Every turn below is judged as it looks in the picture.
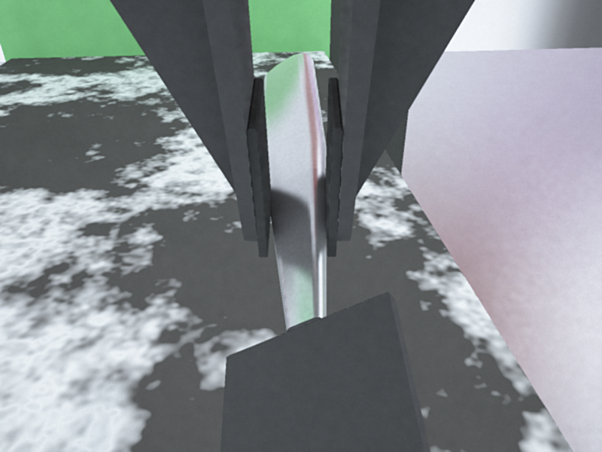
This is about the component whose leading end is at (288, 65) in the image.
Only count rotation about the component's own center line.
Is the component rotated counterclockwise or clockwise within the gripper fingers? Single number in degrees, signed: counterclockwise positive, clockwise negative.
31
